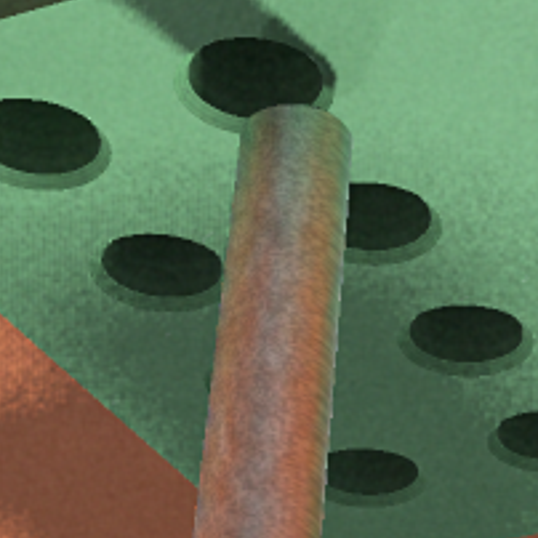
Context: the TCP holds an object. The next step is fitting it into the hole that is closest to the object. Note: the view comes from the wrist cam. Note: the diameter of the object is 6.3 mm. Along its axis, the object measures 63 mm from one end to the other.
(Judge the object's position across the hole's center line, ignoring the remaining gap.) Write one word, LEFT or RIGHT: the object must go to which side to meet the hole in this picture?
LEFT
